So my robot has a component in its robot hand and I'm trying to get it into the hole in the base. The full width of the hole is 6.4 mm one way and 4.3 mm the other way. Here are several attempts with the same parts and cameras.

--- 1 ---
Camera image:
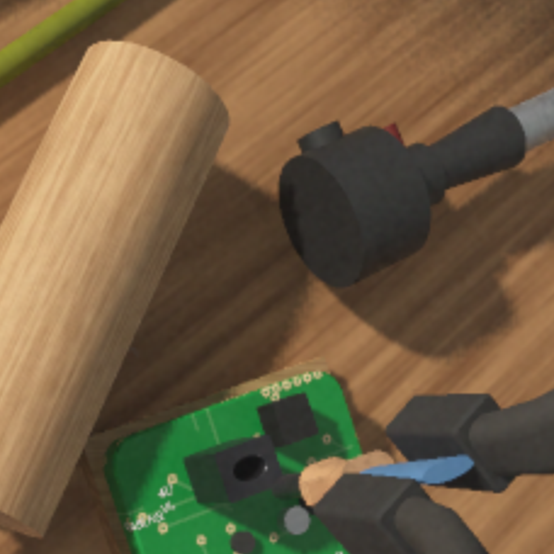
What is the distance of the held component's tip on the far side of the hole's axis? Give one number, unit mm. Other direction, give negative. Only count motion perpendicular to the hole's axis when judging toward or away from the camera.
1
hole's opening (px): (249, 468)
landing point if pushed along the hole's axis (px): (255, 488)
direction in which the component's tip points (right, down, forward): [-0.40, 0.05, 0.92]

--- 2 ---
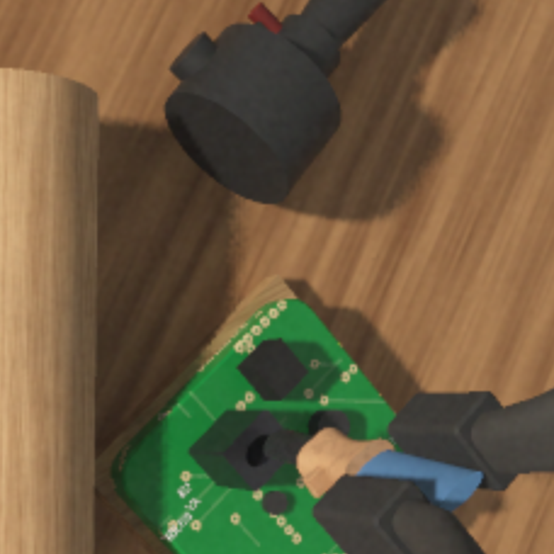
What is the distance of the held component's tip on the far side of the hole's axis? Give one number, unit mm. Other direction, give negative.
0
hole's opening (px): (261, 450)
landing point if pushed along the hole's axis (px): (261, 442)
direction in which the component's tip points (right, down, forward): [-0.46, -0.16, 0.87]

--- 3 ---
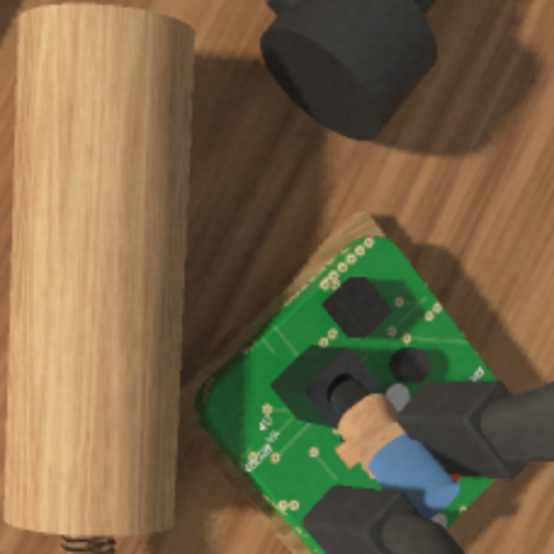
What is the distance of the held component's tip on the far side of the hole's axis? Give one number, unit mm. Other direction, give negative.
-3
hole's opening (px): (341, 388)
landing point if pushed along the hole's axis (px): (327, 389)
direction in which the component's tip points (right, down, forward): [-0.15, -0.37, 0.92]

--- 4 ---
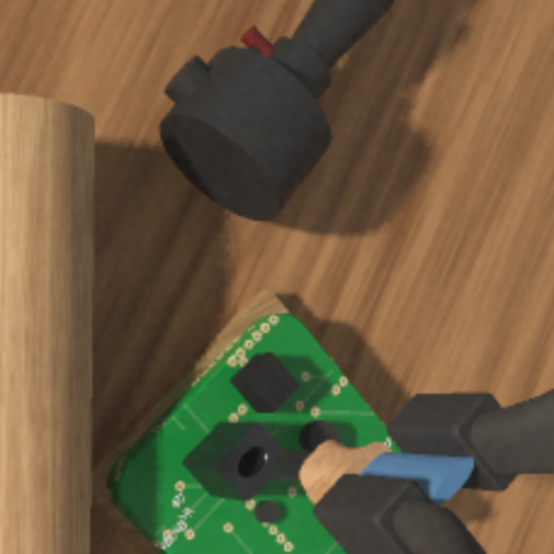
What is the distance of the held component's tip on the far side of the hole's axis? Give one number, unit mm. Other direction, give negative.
0
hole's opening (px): (252, 462)
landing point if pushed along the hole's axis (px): (252, 462)
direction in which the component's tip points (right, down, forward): [-0.42, -0.06, 0.90]

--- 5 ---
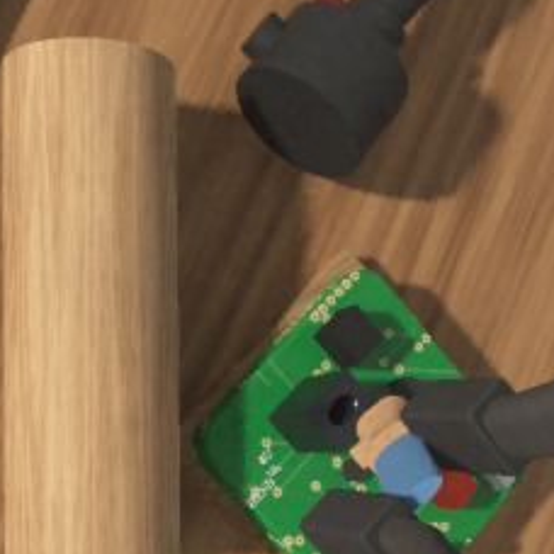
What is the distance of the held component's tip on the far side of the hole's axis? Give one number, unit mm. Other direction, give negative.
3
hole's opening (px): (342, 409)
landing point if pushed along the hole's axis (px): (358, 401)
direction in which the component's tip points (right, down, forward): [0.00, -0.33, 0.95]
